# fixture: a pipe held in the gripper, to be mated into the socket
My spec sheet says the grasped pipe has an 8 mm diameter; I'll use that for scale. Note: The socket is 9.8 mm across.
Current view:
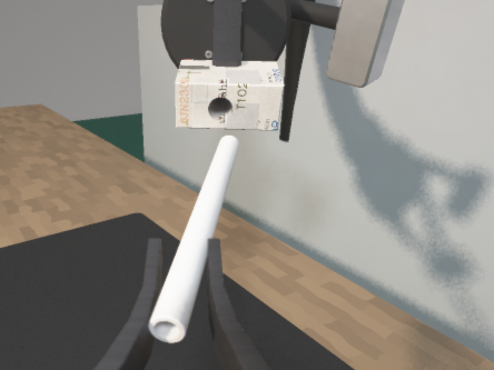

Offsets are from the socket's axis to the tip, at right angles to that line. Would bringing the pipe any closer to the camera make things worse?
No

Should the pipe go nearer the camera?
Yes

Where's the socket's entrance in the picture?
[220, 109]

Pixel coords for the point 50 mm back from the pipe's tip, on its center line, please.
[207, 208]

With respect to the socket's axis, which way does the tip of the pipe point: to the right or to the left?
Right

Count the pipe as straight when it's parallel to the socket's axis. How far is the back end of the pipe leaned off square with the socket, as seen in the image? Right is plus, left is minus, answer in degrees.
-8°

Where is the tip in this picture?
[229, 144]

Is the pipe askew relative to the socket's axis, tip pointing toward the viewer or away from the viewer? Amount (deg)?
Away, 4°

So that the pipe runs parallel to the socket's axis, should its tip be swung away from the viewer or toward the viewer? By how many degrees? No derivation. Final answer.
Toward, 4°

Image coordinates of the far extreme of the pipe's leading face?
[229, 153]

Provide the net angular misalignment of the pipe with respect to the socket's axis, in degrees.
9°
